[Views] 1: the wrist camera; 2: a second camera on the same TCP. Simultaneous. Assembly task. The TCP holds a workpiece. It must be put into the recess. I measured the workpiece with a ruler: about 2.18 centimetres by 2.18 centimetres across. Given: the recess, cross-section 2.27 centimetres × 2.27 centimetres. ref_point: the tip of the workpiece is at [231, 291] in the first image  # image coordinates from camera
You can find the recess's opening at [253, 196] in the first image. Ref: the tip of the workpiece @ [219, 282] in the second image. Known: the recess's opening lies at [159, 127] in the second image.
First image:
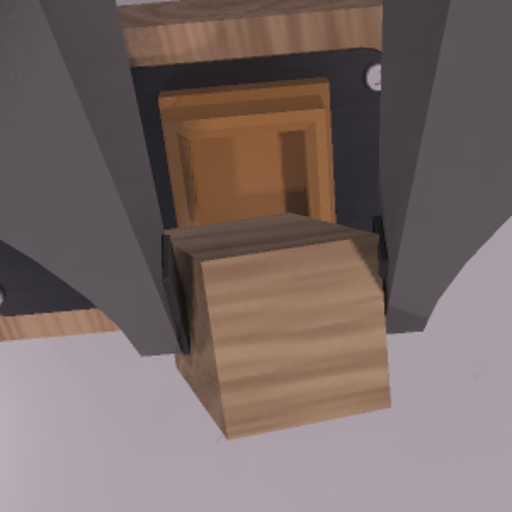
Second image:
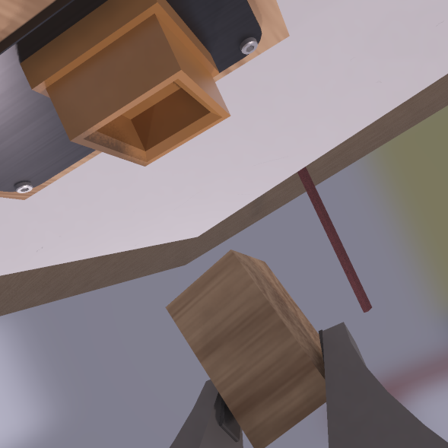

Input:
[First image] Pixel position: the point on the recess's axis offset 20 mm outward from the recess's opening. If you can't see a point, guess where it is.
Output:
[254, 229]
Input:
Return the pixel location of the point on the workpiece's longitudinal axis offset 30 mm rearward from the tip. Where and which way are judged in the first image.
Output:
[280, 324]
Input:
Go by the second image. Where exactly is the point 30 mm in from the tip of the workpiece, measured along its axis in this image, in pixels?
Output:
[284, 377]
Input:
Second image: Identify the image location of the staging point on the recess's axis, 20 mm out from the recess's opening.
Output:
[192, 197]
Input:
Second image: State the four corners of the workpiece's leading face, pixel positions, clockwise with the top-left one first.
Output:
[165, 307], [230, 249], [264, 261], [209, 308]
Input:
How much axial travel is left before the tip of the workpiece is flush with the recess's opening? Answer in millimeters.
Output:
42.6 mm
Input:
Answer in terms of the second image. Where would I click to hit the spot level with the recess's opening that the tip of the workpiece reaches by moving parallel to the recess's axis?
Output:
[151, 137]
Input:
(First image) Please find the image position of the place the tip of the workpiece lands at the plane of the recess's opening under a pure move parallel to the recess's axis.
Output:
[233, 210]
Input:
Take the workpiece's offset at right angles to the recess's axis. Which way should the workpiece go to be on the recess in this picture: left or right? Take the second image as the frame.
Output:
right
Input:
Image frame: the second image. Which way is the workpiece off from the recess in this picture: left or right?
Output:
left
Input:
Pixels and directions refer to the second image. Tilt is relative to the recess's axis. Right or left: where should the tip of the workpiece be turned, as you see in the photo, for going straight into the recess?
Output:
right
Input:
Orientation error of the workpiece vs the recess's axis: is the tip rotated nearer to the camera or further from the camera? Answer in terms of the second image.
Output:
Further
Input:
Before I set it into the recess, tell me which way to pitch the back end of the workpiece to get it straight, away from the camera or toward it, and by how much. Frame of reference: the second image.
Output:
Away from the camera by 17°
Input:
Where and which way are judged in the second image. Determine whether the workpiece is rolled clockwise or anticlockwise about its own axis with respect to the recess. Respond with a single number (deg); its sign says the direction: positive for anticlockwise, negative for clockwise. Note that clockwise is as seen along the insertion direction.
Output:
0
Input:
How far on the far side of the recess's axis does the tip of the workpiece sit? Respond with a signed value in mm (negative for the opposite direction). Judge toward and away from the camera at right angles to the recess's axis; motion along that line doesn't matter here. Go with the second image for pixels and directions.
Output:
3.7
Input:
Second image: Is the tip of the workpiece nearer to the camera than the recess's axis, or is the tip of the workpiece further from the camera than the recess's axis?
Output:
Further
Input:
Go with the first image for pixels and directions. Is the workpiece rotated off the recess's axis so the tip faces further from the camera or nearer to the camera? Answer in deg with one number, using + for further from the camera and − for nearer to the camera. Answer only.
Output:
14
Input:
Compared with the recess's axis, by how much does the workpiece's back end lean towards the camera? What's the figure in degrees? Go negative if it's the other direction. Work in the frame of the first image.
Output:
14
